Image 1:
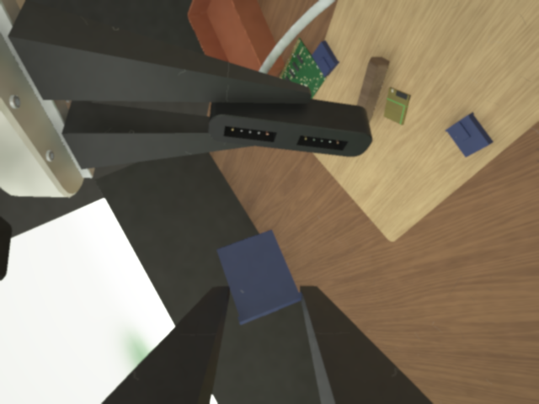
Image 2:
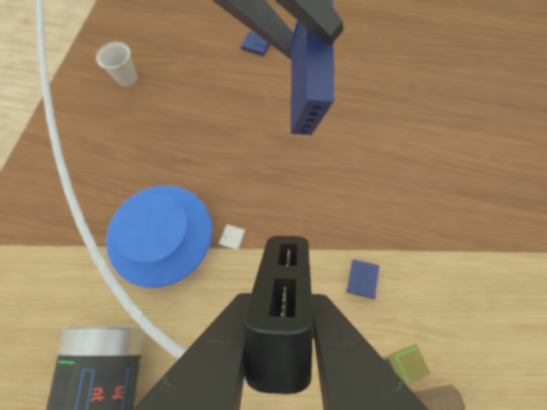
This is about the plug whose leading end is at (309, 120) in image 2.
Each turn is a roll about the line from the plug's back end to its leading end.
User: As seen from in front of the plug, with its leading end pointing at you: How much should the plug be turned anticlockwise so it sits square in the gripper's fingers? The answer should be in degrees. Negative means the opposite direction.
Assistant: -1
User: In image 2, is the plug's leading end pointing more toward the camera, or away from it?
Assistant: Toward
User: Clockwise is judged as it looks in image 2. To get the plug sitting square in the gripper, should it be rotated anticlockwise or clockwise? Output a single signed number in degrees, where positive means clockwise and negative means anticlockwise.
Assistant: 1
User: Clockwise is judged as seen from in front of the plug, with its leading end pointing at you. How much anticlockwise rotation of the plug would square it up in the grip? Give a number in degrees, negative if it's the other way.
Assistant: -1
